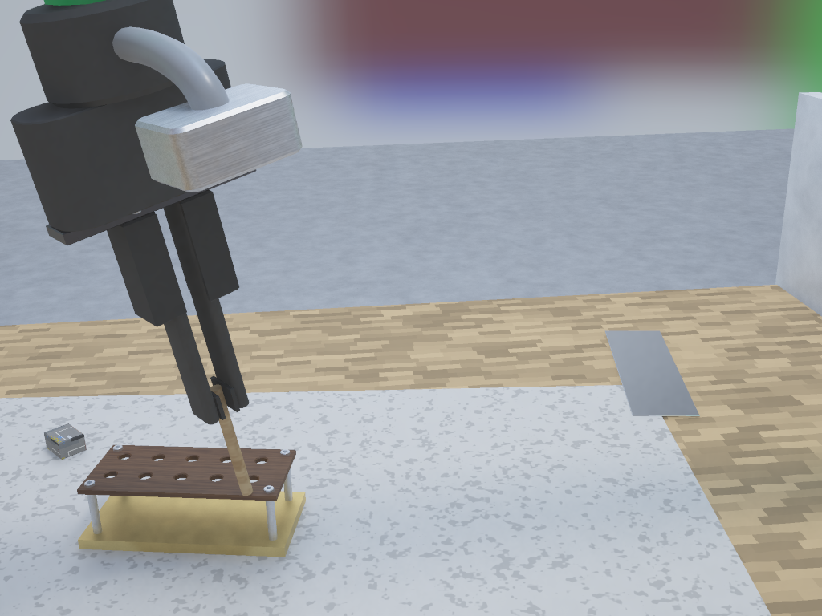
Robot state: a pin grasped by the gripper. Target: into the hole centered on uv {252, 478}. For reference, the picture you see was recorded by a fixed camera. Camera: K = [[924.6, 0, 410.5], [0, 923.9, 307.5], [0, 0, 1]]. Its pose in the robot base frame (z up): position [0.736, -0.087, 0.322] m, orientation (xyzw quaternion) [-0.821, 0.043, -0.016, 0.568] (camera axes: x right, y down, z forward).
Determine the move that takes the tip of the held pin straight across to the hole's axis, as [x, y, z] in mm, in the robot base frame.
[1.6, 15.7, 0.0]
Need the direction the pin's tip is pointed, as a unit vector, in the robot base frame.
[0.15, 0.10, -0.98]
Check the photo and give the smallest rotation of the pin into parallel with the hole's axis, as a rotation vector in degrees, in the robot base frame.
[-6, 9, 0]
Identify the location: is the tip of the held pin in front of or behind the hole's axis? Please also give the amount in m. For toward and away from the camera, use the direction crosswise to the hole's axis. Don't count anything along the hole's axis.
In front, 0.0154 m
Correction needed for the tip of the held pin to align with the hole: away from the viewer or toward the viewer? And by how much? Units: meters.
Away, 0.0154 m
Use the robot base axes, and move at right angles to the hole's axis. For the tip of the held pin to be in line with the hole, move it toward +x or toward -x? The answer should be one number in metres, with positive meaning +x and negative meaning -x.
0.0016
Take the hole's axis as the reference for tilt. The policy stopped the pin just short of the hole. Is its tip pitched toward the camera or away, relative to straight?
Its tip is pitched away from the camera.
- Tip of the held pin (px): (247, 492)
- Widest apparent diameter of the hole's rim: 13 px
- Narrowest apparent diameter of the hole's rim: 6 px
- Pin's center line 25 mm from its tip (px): (236, 456)
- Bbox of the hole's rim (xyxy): [245, 475, 258, 482]
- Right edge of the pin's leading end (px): (253, 490)
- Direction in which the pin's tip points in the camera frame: [0.17, 0.88, 0.45]
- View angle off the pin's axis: 55 degrees
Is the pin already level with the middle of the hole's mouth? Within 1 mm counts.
Yes
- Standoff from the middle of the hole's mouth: 0.0007 m
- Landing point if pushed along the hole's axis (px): (247, 493)
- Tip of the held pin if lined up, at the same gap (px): (252, 477)
